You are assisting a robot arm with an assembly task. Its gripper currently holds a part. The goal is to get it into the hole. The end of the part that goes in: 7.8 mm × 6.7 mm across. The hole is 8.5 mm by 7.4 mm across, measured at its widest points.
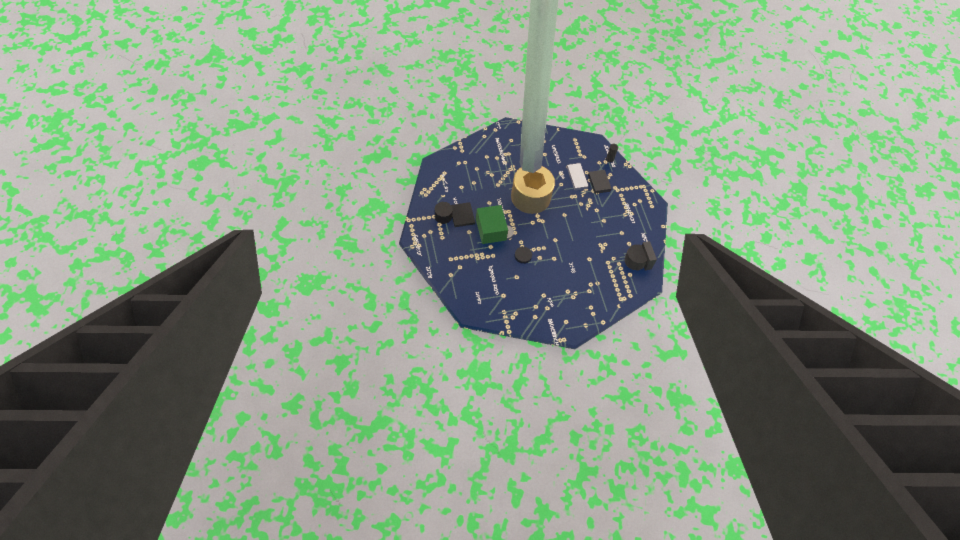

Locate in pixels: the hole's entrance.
(534, 180)
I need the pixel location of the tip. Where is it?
(530, 166)
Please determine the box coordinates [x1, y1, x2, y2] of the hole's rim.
[523, 170, 545, 189]
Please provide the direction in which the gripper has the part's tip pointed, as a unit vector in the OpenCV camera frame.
[-0.01, 0.64, 0.76]
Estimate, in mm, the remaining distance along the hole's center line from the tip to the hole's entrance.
8 mm
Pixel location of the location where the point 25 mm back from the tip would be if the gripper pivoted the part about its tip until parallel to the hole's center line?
(540, 116)
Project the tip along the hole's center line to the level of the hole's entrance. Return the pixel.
(527, 180)
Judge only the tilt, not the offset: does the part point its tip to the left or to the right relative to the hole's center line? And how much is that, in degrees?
4.8° right
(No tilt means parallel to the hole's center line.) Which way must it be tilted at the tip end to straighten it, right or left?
left
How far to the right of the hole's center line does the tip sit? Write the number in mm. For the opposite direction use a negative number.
-2
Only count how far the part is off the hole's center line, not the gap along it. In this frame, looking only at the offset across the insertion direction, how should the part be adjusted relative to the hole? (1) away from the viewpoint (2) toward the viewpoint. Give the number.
1
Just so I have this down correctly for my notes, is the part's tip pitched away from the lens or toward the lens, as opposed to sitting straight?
Toward
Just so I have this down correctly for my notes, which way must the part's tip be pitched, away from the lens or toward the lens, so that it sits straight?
Away
